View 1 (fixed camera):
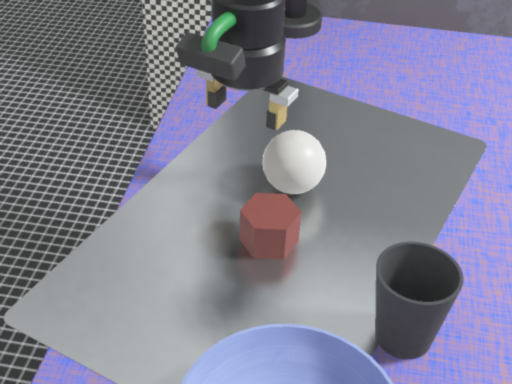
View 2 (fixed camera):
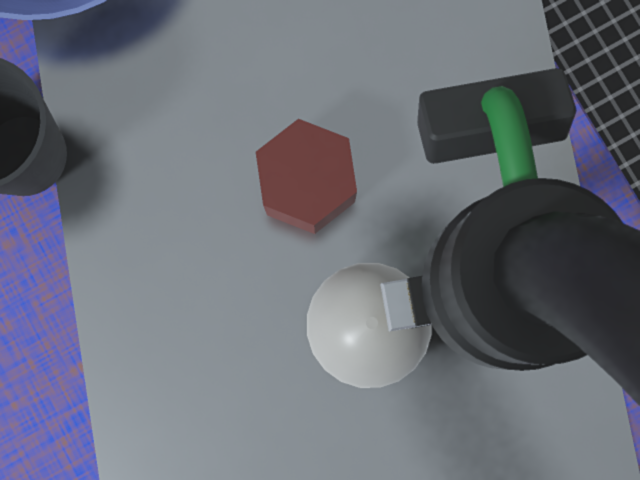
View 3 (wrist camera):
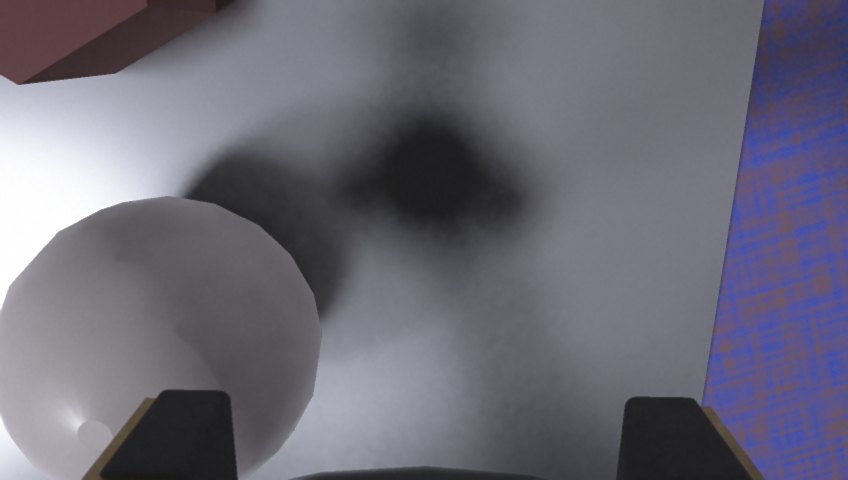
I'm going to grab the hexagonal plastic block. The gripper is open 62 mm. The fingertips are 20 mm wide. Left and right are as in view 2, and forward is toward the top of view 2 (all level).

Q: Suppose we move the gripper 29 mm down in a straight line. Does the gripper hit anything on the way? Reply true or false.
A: true
